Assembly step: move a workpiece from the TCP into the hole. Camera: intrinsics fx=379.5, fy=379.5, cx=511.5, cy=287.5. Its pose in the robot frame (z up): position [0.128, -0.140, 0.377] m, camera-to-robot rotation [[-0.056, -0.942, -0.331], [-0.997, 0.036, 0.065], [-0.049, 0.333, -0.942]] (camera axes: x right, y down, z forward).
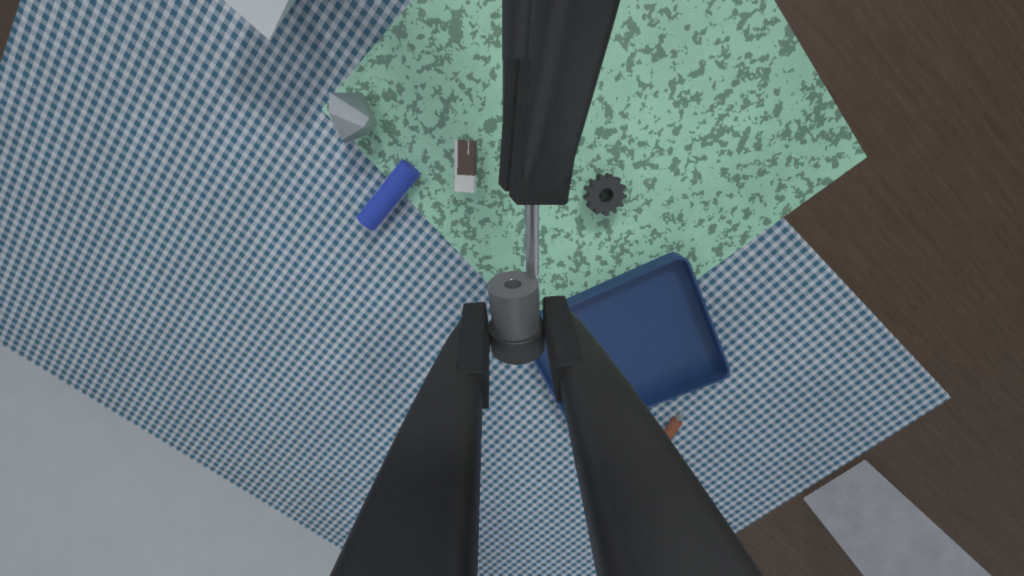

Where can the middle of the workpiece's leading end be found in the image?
[532, 274]
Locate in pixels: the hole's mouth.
[512, 283]
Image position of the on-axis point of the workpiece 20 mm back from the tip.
[532, 220]
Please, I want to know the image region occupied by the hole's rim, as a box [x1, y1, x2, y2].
[504, 279, 521, 288]
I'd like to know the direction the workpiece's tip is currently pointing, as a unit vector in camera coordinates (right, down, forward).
[0.03, 0.84, 0.54]
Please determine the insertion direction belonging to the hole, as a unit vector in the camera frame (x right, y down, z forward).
[0.07, 0.84, 0.54]
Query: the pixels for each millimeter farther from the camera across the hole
1.6
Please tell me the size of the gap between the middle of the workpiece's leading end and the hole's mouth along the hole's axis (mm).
0.2 mm
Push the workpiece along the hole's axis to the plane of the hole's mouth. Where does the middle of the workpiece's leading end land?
[532, 275]
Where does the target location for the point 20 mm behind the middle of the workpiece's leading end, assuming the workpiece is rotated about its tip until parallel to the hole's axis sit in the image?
[529, 220]
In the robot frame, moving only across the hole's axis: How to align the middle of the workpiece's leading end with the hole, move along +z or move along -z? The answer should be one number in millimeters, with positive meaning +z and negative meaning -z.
+5.0
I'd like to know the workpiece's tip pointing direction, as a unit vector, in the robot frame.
[-0.97, 0.03, -0.23]
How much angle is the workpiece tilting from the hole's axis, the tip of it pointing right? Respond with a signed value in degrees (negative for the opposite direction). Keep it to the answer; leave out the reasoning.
-2.1
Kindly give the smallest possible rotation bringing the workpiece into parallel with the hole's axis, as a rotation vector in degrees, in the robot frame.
[0, 0, 2]
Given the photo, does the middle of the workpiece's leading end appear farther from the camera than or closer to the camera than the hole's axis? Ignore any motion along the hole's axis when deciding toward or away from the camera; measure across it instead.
farther
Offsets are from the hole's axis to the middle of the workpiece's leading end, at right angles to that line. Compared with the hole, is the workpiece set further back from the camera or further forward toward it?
Further back
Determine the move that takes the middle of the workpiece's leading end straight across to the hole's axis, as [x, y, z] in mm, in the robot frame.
[-1.2, 6.7, 5.0]
